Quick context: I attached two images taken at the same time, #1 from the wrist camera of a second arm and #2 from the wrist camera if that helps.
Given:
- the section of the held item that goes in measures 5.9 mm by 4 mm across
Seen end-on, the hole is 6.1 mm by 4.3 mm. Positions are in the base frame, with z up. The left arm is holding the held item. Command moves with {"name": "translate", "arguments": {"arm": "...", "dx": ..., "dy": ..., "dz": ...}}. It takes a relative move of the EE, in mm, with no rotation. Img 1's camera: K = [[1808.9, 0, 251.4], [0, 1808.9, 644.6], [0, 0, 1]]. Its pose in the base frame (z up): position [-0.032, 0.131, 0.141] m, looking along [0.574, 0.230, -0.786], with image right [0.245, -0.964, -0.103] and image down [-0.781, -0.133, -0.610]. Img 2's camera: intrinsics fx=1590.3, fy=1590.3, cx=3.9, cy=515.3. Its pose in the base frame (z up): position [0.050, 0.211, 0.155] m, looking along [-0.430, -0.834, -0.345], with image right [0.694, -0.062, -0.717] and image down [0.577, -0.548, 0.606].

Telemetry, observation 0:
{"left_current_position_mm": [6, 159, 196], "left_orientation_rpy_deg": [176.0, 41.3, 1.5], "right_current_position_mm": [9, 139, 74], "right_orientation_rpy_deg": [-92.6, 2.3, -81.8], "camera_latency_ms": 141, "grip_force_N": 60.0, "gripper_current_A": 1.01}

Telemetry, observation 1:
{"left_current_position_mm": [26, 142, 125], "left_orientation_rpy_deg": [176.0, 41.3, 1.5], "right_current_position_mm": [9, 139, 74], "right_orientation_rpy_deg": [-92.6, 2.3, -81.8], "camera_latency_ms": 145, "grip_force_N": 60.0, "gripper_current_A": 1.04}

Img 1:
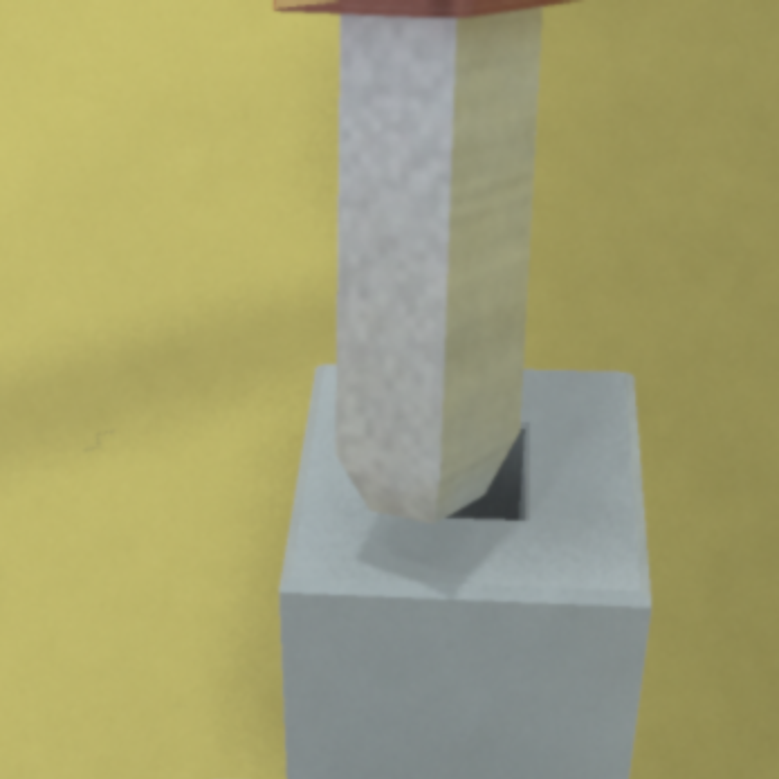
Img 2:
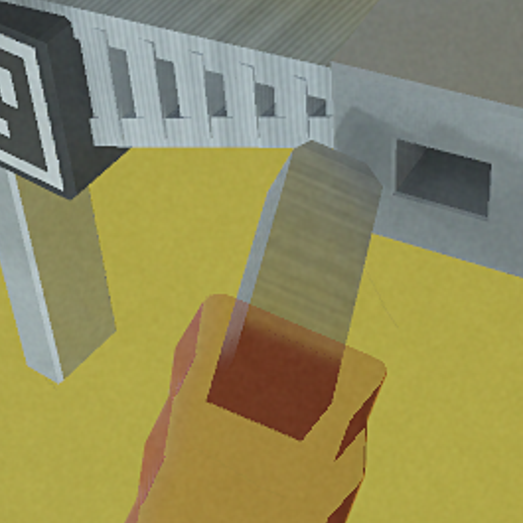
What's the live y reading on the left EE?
142 mm
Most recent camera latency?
145 ms
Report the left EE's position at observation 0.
[6, 159, 196]
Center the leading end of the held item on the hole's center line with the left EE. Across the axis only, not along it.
{"name": "translate", "arguments": {"arm": "left", "dx": 6, "dy": 0, "dz": -1}}
